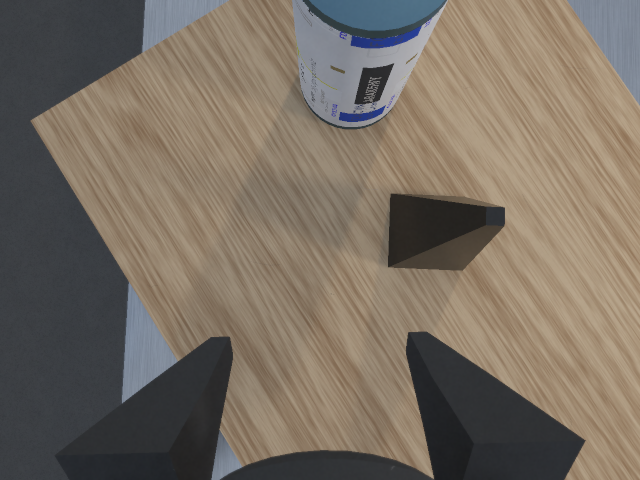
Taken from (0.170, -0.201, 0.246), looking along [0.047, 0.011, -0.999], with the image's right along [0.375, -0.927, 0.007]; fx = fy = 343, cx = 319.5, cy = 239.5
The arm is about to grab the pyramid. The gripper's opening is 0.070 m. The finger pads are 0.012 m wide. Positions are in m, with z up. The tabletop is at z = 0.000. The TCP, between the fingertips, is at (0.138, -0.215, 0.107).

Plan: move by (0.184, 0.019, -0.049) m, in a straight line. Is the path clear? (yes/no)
no

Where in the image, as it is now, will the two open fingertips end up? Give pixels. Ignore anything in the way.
(347, 5) and (470, 3)

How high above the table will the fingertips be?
0.058 m
